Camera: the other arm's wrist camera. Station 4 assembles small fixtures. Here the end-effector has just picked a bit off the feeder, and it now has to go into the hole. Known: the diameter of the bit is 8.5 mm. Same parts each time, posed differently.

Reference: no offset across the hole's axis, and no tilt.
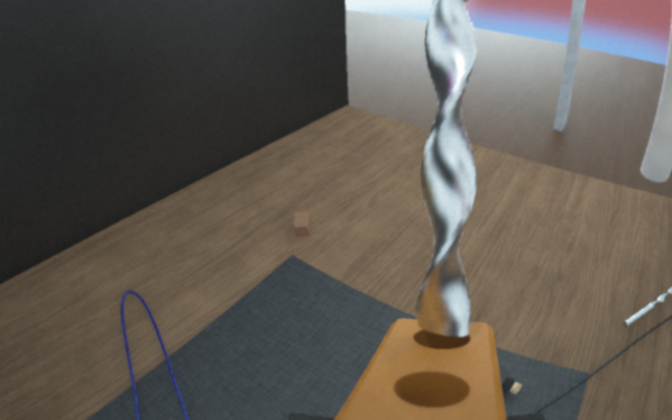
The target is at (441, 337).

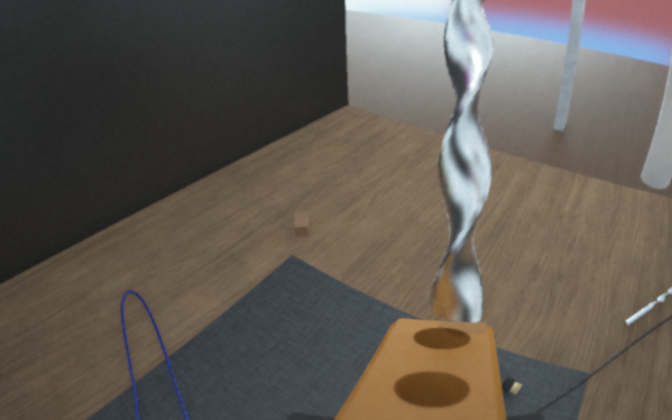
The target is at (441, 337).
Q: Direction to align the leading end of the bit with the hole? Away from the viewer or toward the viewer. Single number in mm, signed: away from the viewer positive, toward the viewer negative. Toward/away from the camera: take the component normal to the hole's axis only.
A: -2.5

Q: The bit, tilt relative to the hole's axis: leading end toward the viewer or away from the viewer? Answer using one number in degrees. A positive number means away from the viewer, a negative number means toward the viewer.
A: -1

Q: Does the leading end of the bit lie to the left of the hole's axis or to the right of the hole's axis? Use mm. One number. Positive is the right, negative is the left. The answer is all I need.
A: 1.9

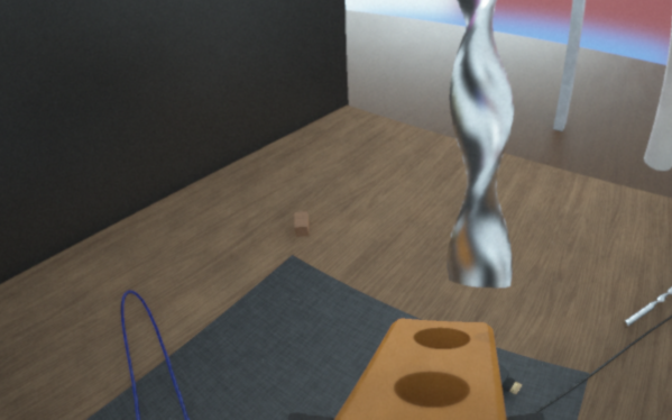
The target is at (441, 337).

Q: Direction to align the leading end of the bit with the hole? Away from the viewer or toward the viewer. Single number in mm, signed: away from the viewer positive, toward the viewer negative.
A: 8.1

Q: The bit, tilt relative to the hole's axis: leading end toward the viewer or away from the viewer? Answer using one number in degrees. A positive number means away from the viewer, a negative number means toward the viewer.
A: 1

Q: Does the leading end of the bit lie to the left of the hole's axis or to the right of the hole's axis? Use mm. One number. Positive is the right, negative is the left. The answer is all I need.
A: 4.7

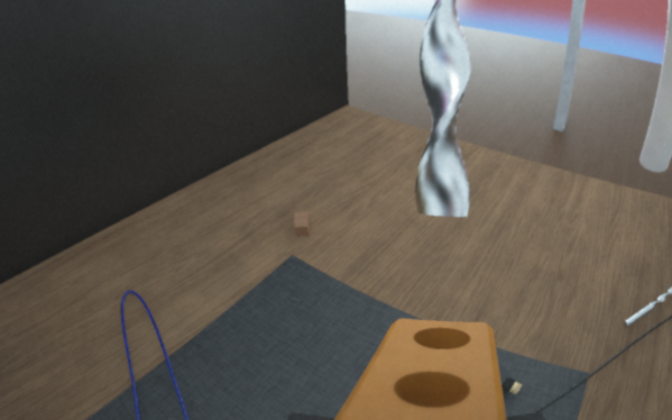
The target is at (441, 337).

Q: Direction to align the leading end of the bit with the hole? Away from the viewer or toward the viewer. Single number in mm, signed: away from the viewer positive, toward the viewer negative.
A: -1.6

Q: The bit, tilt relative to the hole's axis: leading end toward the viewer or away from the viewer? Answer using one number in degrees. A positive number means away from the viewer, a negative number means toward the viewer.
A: 0

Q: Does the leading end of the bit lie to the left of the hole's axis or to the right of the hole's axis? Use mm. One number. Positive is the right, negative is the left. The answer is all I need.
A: -0.9

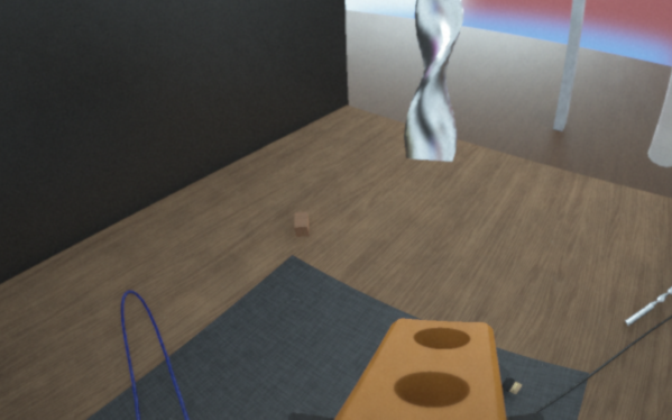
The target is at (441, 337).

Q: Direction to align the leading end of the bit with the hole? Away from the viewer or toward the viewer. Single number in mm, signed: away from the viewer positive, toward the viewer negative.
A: -3.0

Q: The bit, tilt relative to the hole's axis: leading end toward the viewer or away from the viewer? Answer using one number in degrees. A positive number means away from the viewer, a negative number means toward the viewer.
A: 2

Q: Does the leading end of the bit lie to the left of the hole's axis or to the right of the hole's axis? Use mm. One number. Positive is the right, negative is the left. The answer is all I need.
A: -3.2

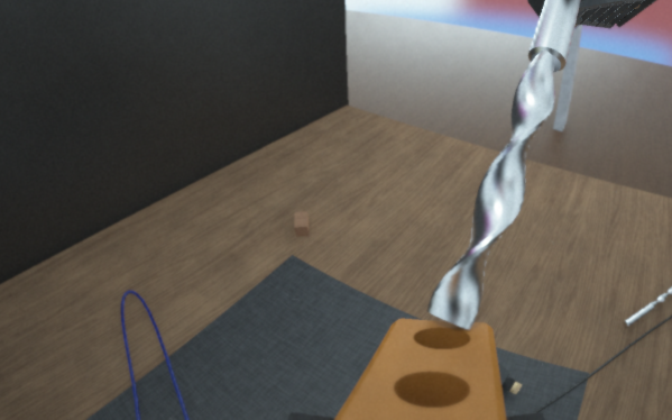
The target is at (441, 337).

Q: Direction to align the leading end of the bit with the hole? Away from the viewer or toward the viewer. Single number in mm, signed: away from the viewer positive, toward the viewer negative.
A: -4.8

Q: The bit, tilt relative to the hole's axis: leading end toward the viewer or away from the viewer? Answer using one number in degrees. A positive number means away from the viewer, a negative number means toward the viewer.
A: -16

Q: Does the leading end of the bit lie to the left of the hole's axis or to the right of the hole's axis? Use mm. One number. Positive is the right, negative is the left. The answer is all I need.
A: 0.8
